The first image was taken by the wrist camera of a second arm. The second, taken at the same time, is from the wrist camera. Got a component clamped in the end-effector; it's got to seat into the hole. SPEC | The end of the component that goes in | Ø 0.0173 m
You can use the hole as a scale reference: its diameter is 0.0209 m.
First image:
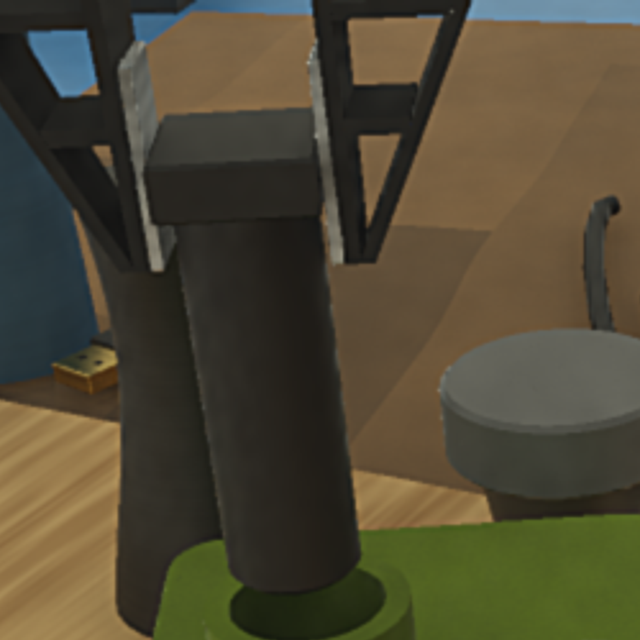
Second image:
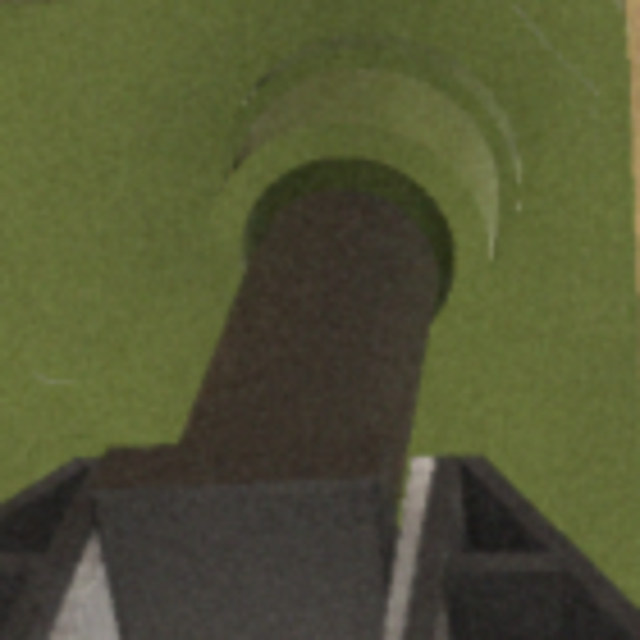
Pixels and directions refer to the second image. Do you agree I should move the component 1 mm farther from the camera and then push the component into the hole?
Yes. It's already straight, so go ahead.
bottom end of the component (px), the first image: x=296, y=566
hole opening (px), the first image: x=307, y=601
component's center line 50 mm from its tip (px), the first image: x=244, y=195
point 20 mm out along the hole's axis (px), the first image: x=288, y=466
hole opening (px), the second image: x=347, y=258
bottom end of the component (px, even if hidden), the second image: x=345, y=271
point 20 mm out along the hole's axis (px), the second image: x=321, y=349
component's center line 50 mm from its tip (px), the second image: x=266, y=556
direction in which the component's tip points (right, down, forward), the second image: [0.00, -0.52, 0.85]
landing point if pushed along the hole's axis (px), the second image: x=352, y=245
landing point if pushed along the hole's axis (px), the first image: x=302, y=606

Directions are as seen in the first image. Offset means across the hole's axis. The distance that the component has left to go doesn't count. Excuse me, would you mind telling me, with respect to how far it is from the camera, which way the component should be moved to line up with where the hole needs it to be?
Farther from the camera

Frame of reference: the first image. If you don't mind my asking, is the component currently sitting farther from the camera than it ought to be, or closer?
closer
